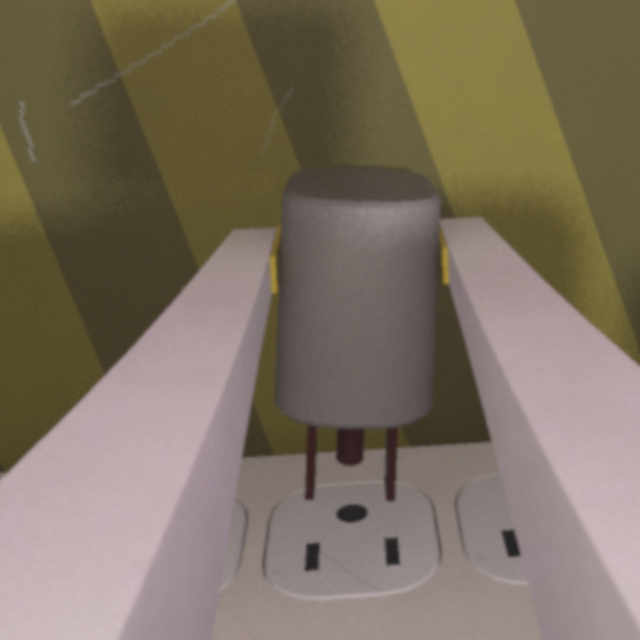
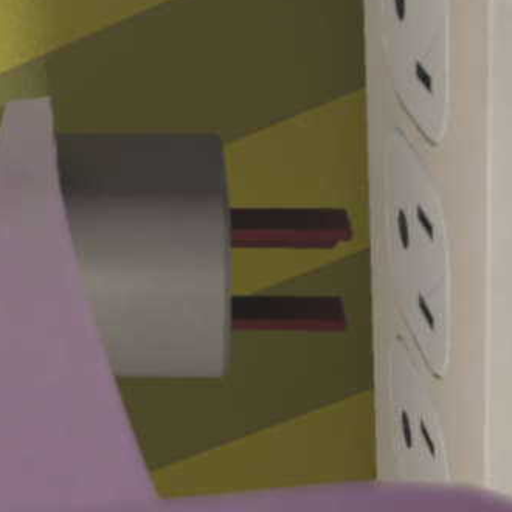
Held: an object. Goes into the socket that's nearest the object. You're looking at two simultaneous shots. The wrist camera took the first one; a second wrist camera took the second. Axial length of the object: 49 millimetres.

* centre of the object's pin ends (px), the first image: x=349, y=477
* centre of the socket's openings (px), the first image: x=352, y=534
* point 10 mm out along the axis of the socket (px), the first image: x=349, y=476
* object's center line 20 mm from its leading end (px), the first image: x=354, y=356
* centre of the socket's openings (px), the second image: x=414, y=248
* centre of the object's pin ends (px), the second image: x=342, y=251
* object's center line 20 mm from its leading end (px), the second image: x=188, y=249
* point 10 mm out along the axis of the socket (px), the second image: x=337, y=256
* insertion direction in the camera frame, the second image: [0.99, -0.11, -0.04]
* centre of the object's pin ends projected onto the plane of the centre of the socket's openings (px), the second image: x=412, y=244
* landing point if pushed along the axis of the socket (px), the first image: x=352, y=529
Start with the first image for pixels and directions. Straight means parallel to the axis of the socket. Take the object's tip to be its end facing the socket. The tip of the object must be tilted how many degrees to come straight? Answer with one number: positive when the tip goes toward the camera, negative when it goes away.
-4.6°
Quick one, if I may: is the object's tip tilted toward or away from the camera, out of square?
Toward
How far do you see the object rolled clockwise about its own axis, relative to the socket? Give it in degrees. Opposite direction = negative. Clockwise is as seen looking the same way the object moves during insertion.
0.0
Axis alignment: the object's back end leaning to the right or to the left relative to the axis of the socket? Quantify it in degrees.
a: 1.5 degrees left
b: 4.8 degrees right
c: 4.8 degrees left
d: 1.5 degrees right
b
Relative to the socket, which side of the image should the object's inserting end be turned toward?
Right
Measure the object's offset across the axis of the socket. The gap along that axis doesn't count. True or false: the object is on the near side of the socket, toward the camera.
False
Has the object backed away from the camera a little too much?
Yes
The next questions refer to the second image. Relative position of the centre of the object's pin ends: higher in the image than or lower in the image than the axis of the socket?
higher
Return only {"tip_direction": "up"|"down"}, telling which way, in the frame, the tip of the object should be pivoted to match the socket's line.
{"tip_direction": "up"}
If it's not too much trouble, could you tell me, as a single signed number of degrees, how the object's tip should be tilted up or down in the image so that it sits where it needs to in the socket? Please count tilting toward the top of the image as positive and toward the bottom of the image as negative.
+6.3°
